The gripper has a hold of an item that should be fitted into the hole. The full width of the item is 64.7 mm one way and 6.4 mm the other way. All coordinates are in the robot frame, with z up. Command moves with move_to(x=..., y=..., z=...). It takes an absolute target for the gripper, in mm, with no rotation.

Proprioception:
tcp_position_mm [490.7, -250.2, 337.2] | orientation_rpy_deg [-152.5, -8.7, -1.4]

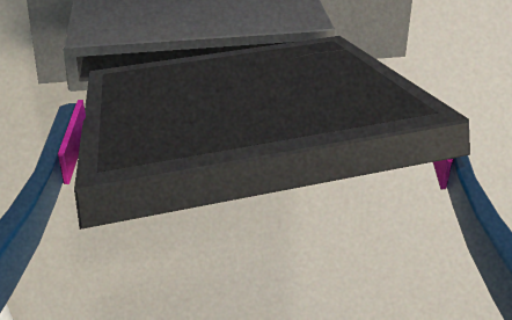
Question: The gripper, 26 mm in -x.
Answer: move_to(x=464.7, y=-250.2, z=337.2)
